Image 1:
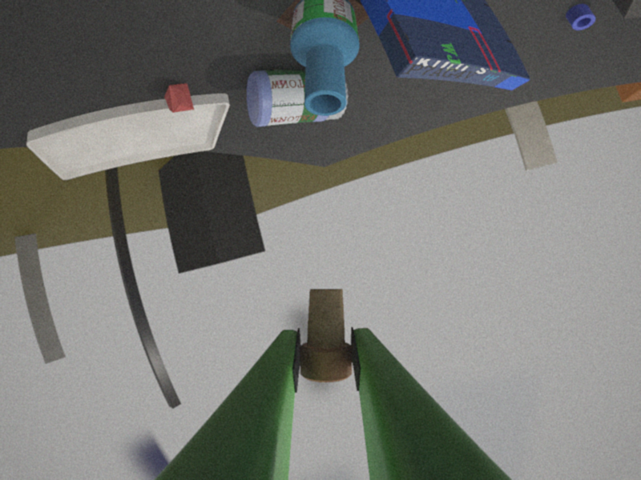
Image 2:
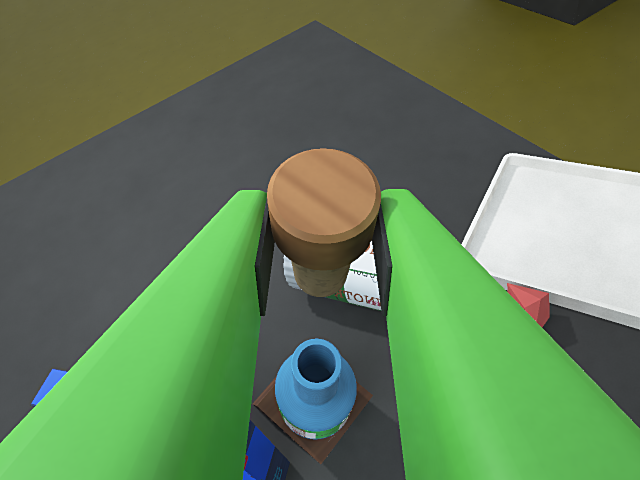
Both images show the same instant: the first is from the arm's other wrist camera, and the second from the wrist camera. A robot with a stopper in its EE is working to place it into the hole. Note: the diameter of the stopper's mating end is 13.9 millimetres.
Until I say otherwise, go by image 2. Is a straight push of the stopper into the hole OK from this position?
Yes. It's lined up and straight, so guide it straight in.
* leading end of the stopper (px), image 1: [326, 289]
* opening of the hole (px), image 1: [325, 104]
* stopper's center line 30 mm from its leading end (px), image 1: [326, 367]
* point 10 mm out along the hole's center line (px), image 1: [325, 121]
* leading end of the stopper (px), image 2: [320, 272]
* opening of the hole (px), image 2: [316, 363]
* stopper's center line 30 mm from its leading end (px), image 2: [323, 200]
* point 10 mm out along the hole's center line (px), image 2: [316, 356]
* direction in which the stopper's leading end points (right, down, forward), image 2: [0.00, 0.48, 0.88]
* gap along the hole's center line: 81.9 mm
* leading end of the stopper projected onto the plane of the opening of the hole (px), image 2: [317, 362]
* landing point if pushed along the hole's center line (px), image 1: [325, 104]
